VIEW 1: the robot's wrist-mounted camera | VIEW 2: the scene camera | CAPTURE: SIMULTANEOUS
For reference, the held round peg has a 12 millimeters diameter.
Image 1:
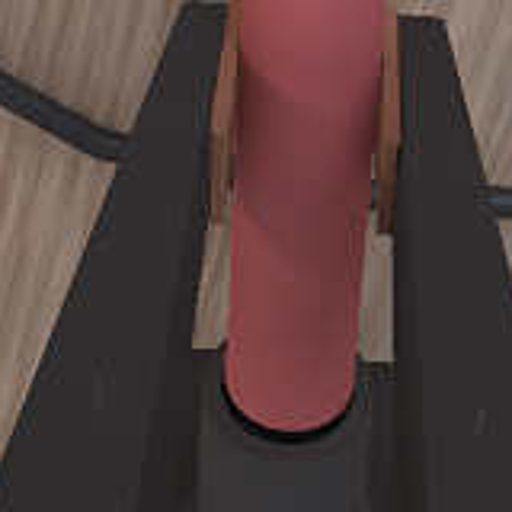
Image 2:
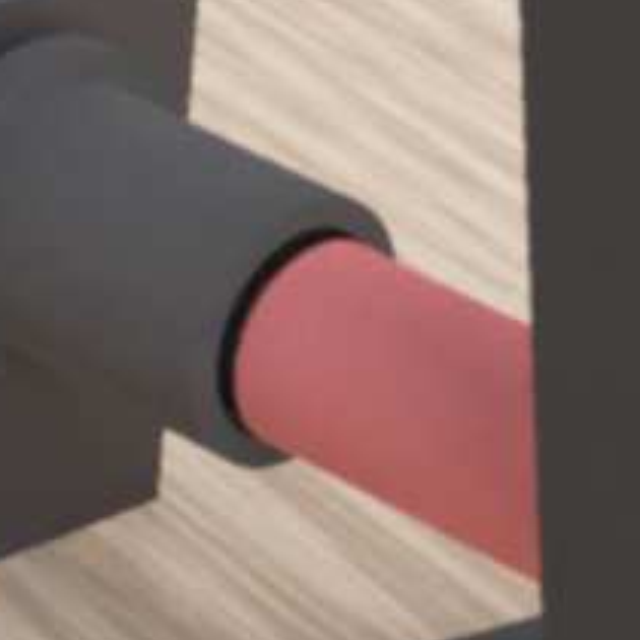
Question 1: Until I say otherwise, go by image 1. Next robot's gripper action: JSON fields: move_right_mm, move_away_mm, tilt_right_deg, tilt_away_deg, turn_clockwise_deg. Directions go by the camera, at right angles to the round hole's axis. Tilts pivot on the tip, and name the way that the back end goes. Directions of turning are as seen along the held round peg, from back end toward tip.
{"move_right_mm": -0.1, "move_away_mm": 0.0, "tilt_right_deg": 0, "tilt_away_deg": 0, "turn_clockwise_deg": 0}
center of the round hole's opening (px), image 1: (287, 386)
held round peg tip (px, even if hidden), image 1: (289, 384)
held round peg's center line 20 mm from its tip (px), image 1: (300, 215)
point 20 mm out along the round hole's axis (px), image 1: (297, 217)
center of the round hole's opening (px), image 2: (297, 333)
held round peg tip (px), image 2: (297, 335)
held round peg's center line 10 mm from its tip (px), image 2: (430, 401)
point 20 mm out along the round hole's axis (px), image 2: (569, 469)
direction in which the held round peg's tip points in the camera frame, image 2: [-0.68, -0.36, 0.64]
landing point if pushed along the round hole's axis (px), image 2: (295, 334)
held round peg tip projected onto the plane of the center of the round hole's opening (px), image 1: (288, 386)
